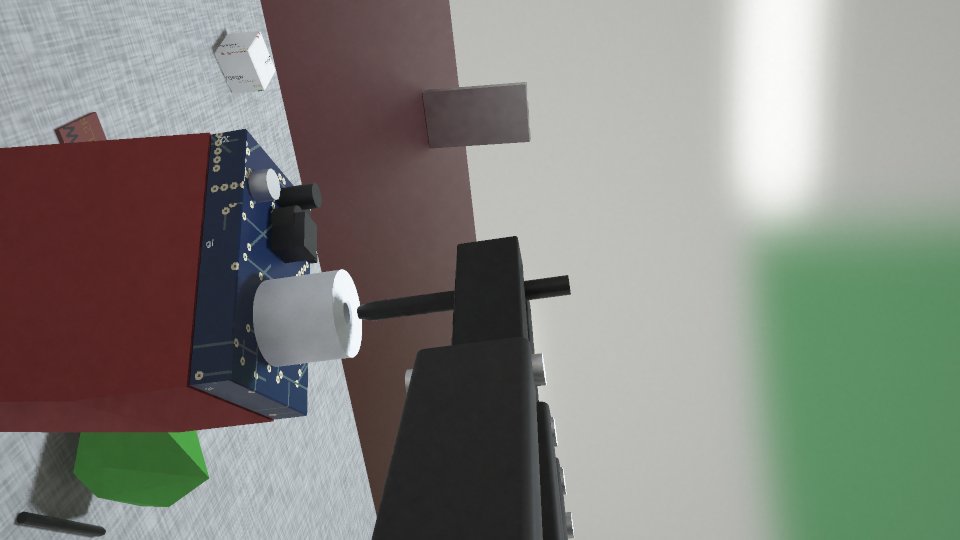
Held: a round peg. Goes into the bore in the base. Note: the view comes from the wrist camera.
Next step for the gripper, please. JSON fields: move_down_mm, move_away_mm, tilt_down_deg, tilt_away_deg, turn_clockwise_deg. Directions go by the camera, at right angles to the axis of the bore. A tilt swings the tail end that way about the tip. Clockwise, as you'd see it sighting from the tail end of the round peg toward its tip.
{"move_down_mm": -0.3, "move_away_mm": 0.0, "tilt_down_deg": 0, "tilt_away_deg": 0, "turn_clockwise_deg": 0}
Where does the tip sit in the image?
(359, 312)
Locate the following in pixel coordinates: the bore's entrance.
(347, 313)
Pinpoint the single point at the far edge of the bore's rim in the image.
(351, 312)
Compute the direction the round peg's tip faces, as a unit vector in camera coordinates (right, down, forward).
[-0.98, 0.14, 0.12]
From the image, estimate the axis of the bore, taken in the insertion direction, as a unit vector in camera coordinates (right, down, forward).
[-0.98, 0.14, 0.12]
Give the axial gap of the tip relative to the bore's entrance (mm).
2.4
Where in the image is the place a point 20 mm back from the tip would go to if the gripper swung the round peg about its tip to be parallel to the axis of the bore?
(450, 300)
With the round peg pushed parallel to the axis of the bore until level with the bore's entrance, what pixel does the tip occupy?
(348, 314)
